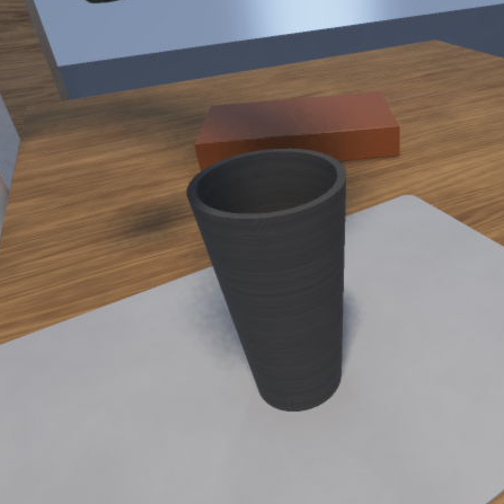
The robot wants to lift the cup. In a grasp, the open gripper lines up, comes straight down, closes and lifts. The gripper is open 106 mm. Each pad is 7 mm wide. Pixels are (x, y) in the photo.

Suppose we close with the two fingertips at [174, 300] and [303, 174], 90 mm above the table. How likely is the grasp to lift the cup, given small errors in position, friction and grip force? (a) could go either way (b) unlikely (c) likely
a
